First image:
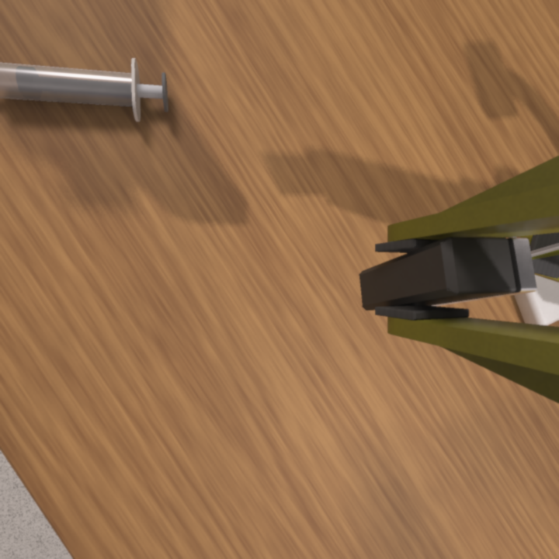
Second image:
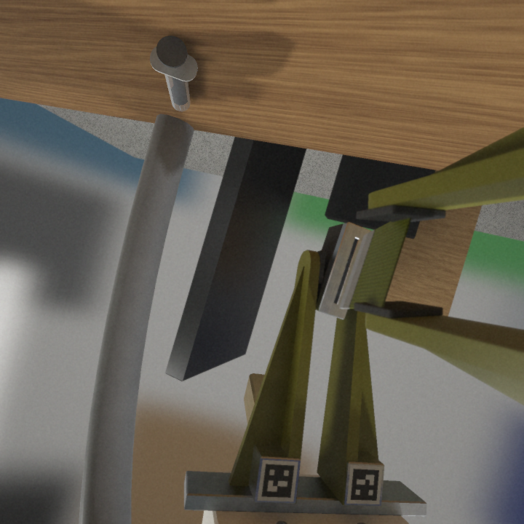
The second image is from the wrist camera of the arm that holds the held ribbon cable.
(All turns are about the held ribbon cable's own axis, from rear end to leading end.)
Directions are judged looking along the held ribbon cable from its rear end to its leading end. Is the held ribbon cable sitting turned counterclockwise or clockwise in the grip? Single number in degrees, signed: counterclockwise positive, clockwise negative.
-21
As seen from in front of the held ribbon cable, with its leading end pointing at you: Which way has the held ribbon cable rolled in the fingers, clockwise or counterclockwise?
counterclockwise
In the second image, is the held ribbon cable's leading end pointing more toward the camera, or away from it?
away
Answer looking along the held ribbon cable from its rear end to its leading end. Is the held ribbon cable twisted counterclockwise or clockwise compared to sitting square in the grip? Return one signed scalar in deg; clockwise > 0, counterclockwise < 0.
21
